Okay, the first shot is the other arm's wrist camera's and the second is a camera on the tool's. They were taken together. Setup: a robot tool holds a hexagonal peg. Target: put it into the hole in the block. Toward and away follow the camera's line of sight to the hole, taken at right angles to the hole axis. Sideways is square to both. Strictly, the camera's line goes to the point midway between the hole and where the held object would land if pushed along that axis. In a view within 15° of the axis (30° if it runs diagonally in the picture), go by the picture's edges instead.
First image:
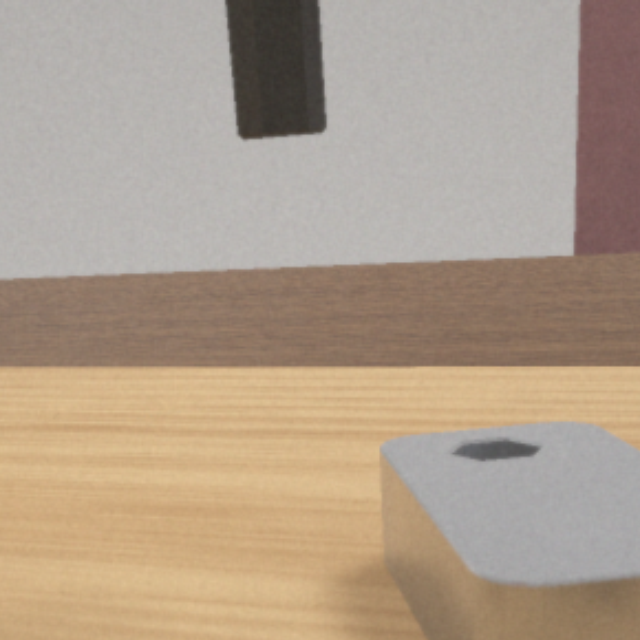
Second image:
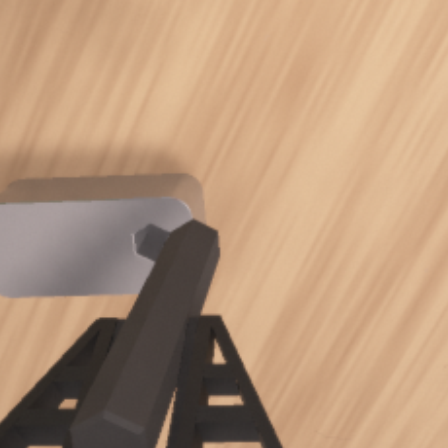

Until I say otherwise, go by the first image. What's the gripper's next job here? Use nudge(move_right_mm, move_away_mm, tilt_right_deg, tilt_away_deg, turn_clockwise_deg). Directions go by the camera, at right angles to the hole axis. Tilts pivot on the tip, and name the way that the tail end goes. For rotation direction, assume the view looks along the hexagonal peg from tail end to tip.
nudge(29.0, -20.5, 0, 1, 0)
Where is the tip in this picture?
x=282, y=136
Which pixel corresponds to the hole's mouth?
x=495, y=448
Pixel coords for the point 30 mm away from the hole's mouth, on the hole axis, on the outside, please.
x=495, y=224
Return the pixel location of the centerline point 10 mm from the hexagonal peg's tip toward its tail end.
x=276, y=59
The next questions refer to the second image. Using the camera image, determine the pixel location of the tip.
x=196, y=242
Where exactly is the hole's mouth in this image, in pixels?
x=152, y=243
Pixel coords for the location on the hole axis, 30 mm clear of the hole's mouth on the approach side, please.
x=121, y=303
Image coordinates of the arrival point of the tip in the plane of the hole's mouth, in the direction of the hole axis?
x=225, y=167
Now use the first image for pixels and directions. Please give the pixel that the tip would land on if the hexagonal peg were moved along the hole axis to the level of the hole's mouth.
x=302, y=427
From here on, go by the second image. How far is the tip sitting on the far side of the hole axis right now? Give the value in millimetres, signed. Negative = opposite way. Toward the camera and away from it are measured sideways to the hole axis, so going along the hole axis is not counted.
-34
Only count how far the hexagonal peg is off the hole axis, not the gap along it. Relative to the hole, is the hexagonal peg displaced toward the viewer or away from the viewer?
Toward the viewer
